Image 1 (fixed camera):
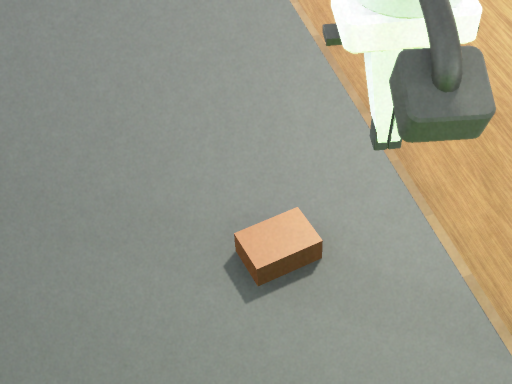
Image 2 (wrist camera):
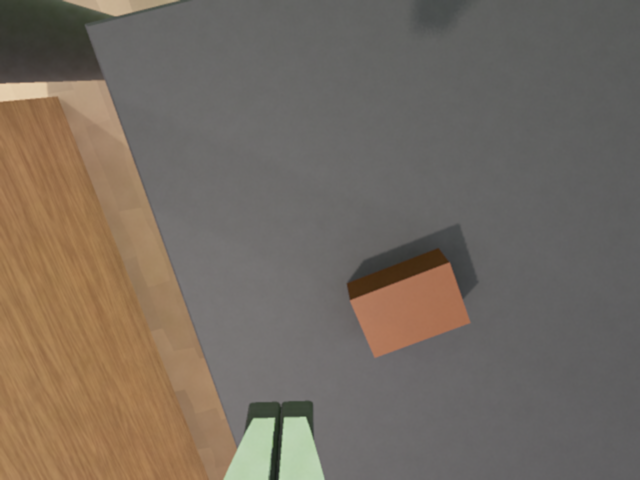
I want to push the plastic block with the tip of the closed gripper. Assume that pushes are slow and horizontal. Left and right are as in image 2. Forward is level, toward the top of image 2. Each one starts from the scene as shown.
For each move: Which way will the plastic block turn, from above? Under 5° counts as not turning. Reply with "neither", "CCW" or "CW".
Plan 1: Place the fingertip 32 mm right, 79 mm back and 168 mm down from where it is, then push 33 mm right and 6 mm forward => CCW
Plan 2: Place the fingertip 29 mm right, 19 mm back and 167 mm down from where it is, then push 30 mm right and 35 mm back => CCW
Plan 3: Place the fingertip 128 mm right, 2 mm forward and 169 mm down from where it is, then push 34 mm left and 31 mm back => neither
